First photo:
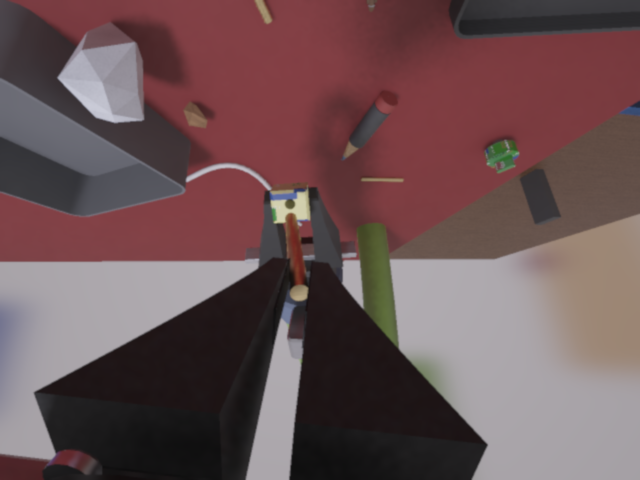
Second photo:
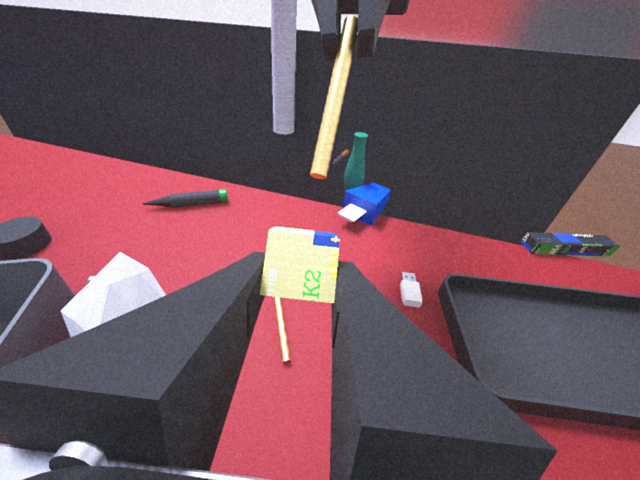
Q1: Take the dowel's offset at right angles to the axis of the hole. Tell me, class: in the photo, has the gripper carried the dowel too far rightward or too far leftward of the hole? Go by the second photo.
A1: It has carried it too far rightward.

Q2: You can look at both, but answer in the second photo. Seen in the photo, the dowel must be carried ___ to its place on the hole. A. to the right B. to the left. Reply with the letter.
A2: B

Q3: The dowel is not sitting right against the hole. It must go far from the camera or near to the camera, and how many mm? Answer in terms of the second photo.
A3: Far from the camera, by 1.5 mm.

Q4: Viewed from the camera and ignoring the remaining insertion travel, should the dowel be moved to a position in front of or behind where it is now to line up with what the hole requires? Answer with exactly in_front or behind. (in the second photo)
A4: behind

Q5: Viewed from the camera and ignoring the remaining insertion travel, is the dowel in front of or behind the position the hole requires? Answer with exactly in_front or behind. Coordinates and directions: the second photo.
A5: in_front

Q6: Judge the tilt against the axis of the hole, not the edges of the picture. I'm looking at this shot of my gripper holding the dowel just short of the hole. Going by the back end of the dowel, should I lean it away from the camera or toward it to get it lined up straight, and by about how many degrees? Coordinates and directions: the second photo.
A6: Away from the camera, 4.5°

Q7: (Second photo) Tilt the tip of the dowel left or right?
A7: Right

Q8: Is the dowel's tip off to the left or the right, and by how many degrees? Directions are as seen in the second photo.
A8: The left, 5.8°

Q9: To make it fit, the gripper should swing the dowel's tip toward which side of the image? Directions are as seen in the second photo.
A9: Right
